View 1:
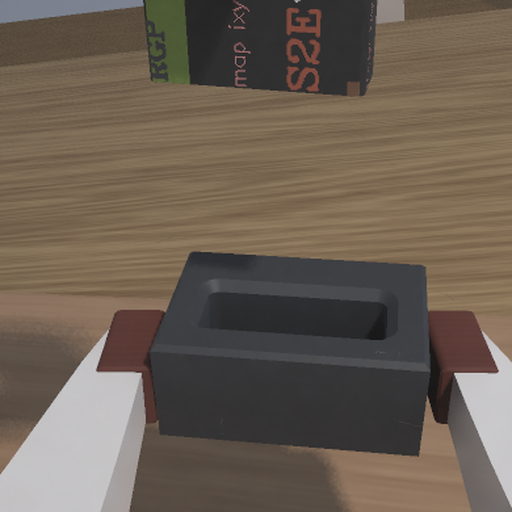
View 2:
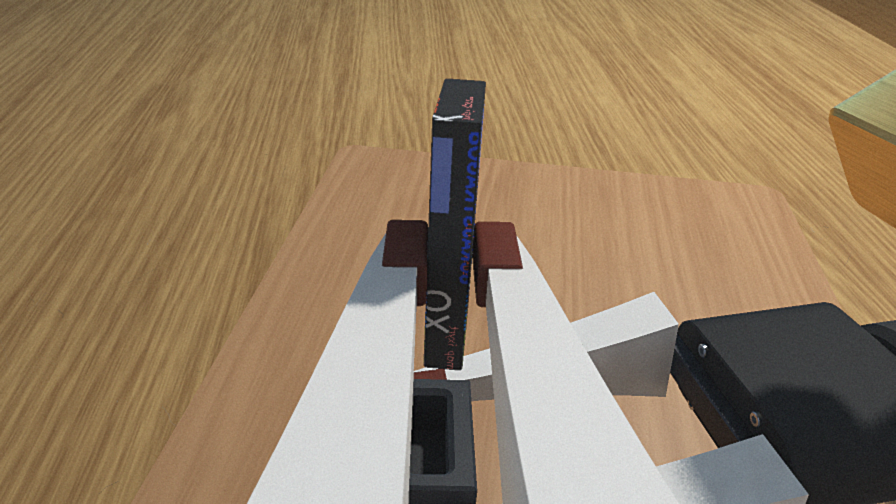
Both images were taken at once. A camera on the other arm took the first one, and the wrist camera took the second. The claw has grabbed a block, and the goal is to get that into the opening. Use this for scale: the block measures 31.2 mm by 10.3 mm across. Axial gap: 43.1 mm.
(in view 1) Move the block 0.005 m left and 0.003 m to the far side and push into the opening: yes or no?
No. That move goes the wrong way. Roll the block 5.6 degrees counterclockwise, as seen from its rear end. Move the block 0.005 m right and 0.003 m to the far side. Then push it straight in.
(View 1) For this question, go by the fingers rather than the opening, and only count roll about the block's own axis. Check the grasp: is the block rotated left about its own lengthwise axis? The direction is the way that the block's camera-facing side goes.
yes
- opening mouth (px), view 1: (294, 307)
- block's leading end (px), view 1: (262, 77)
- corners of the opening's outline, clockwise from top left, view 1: (209, 283), (388, 294), (387, 334), (195, 321)
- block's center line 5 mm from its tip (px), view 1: (261, 42)
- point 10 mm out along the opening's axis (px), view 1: (294, 260)
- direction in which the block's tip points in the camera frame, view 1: [0.01, 0.81, 0.59]
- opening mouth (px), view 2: (429, 428)
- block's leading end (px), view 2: (447, 332)
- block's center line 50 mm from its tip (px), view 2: (457, 167)
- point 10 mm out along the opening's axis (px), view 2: (430, 405)
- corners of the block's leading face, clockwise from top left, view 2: (434, 298), (468, 301), (462, 371), (422, 367)
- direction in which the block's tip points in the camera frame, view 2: [-0.05, 0.86, 0.51]
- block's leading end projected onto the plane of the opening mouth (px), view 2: (441, 439)
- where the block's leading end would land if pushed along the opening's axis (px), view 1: (265, 318)
